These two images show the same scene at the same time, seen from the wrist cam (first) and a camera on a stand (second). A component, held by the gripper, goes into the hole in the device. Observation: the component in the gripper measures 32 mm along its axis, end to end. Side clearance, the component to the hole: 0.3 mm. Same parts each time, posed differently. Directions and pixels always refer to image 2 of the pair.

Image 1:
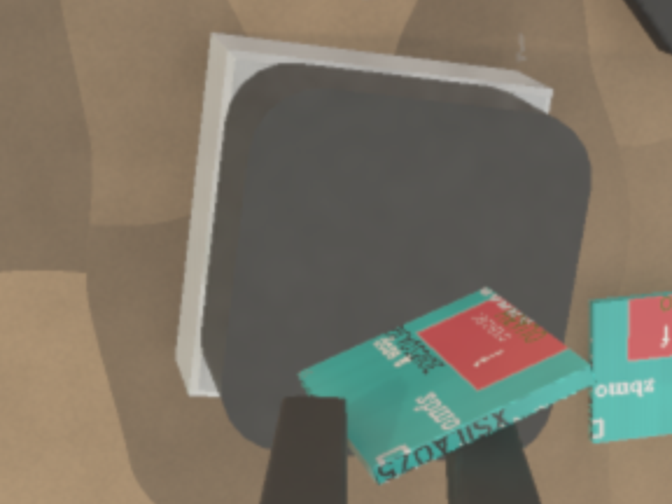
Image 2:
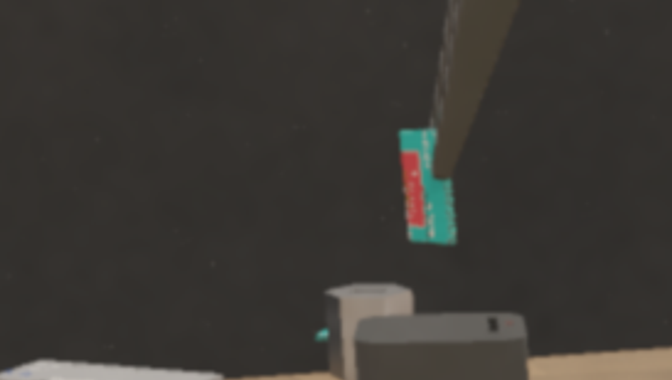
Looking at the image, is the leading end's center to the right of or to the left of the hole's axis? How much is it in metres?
Left, 0.0155 m
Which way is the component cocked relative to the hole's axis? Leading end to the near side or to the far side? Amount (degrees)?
Near side, 2.8 deg
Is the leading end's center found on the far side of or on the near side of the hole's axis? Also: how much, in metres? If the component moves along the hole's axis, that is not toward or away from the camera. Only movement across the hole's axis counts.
Near side, 0.0109 m
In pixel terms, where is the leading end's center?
(432, 241)
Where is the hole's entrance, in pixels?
(493, 324)
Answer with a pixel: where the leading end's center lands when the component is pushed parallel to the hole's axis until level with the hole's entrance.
(438, 332)

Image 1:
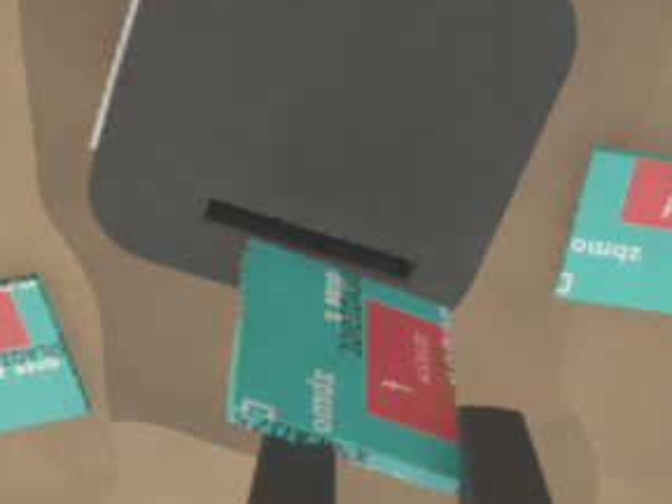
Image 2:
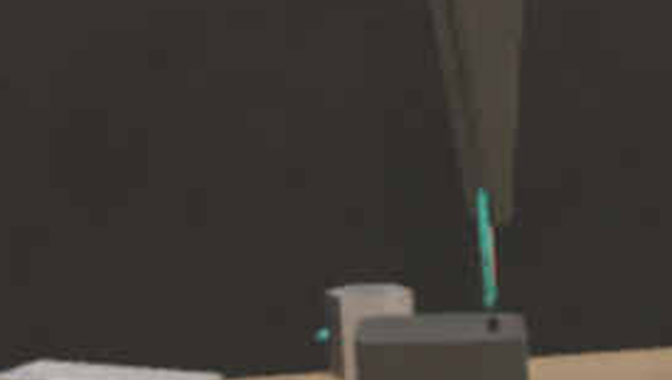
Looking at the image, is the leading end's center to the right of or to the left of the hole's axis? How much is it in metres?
Left, 0.0003 m
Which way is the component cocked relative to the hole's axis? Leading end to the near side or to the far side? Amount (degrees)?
0.0 deg
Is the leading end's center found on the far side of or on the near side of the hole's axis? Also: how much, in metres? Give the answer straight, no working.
Far side, 0.0043 m
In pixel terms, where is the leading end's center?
(490, 300)
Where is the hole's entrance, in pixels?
(493, 324)
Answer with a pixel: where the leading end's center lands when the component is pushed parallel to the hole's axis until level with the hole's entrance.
(491, 321)

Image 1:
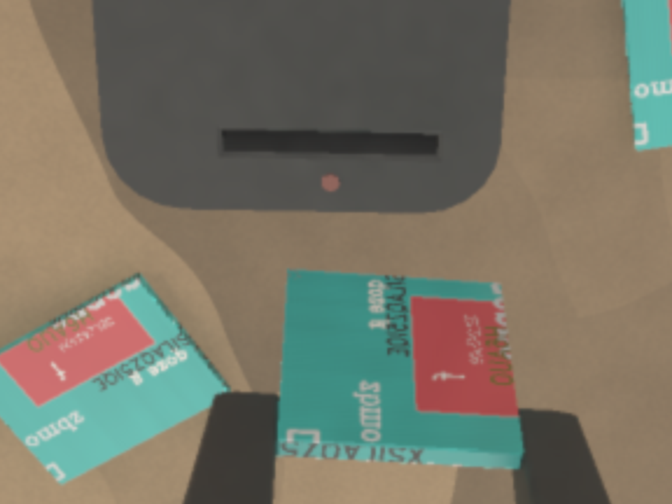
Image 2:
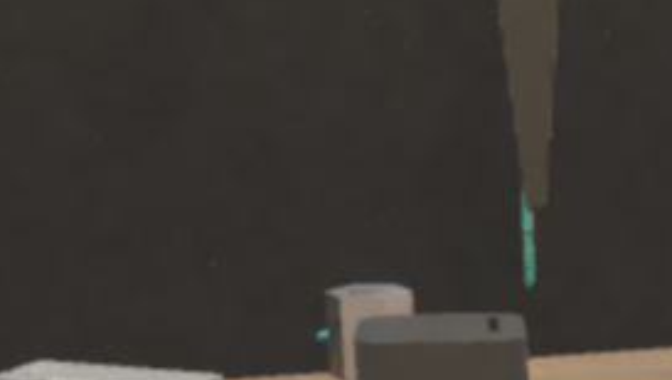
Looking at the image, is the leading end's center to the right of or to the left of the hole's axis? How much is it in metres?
Right, 0.0112 m
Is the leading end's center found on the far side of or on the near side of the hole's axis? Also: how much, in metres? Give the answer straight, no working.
Far side, 0.0075 m
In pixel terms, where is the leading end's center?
(530, 279)
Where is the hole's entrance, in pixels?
(493, 324)
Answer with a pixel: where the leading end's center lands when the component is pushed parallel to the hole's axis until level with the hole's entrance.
(532, 319)

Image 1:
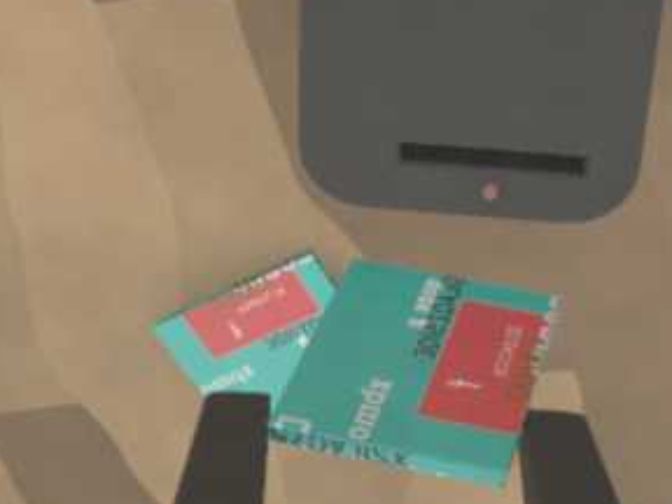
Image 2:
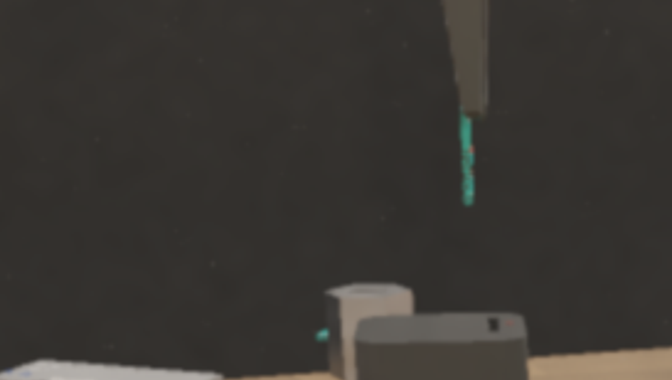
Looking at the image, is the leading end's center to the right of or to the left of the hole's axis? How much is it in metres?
Left, 0.0046 m
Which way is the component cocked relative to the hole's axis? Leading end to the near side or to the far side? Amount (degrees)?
Far side, 9.8 deg
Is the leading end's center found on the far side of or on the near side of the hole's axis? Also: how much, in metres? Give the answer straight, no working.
Near side, 0.0035 m
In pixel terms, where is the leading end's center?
(468, 192)
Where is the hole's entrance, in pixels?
(493, 324)
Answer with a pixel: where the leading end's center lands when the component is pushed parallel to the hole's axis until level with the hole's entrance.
(477, 326)
